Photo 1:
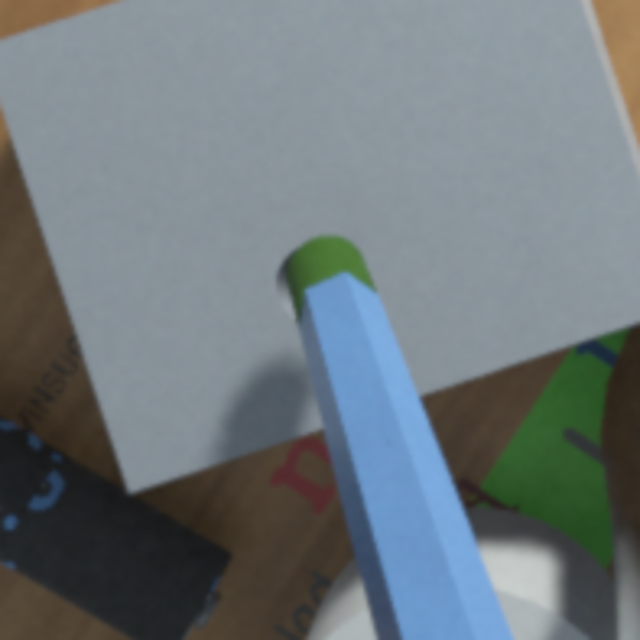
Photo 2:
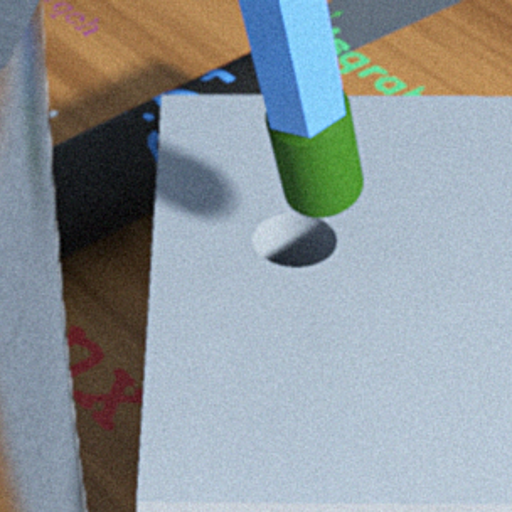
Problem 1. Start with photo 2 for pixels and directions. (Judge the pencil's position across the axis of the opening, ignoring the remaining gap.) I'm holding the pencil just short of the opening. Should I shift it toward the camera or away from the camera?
I should shift it away from the camera.
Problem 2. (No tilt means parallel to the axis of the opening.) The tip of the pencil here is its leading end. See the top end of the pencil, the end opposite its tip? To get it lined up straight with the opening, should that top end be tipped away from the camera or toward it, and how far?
Away from the camera, 13 degrees.
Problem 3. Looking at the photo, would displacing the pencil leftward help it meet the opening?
Yes
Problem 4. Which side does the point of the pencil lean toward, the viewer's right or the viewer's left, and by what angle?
The viewer's right, 10°
